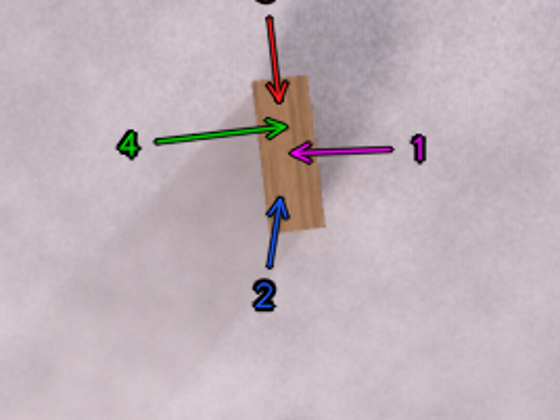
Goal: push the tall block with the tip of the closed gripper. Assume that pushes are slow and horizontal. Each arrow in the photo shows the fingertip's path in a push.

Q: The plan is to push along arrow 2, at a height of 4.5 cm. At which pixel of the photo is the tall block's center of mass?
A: [288, 151]

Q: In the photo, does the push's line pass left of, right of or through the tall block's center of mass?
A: Through it

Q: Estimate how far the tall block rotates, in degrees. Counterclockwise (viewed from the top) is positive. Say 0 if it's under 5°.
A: 0
